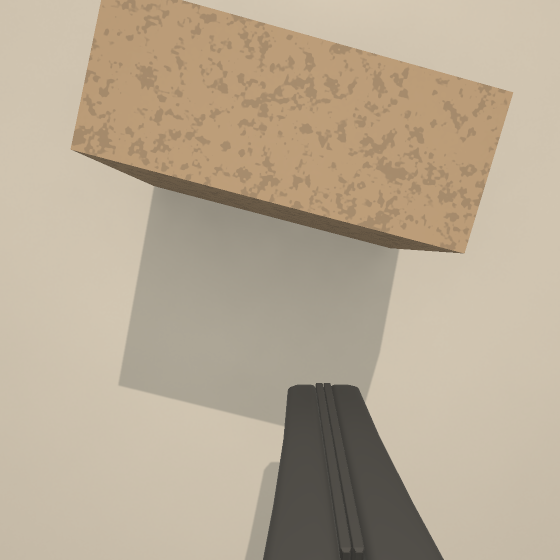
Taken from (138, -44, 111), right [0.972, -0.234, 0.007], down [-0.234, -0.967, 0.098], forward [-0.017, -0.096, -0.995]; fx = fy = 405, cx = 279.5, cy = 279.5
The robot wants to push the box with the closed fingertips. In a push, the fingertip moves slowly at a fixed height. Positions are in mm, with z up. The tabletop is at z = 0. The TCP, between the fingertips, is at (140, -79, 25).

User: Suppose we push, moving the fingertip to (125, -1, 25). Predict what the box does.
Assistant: It slides, and turns clockwise by about 35° (seen from above).

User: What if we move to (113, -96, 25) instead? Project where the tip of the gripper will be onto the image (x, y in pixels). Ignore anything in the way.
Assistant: (225, 494)

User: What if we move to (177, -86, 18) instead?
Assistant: (479, 375)

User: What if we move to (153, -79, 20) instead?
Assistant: (377, 373)

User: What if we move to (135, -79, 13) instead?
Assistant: (297, 381)

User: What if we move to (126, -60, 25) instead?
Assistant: (242, 328)
